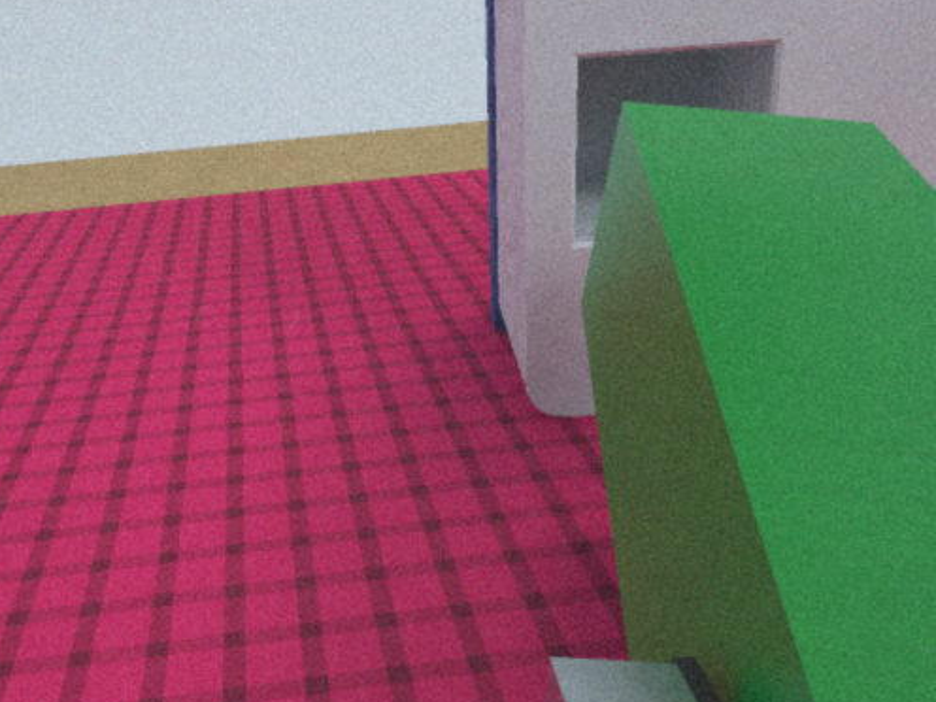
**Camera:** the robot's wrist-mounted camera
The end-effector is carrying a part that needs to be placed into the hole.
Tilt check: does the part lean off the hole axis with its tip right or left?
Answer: Right
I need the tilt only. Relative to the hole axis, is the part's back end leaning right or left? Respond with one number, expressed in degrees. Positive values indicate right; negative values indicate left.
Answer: -6
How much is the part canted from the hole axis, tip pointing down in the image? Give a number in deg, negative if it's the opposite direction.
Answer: -11
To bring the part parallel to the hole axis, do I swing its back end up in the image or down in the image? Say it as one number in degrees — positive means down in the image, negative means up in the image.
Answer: -11
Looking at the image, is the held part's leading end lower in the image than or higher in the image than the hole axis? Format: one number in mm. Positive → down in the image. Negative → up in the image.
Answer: 4.7
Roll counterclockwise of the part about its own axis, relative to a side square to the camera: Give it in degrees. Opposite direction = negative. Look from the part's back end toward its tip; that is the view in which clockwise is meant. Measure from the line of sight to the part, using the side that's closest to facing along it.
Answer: -33
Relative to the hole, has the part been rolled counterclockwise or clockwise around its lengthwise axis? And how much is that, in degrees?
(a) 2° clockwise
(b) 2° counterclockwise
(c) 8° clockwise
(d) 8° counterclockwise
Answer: c
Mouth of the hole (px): x=672, y=148
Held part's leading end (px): x=715, y=219
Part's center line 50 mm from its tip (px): x=791, y=396
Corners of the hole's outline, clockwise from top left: x=578, y=58, x=777, y=44, x=761, y=232, x=575, y=243
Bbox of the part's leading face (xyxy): [580, 101, 873, 326]
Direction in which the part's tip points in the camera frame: [0.15, -0.52, 0.84]
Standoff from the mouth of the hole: 38.3 mm
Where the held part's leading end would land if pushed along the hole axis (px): x=654, y=170
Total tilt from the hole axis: 13°
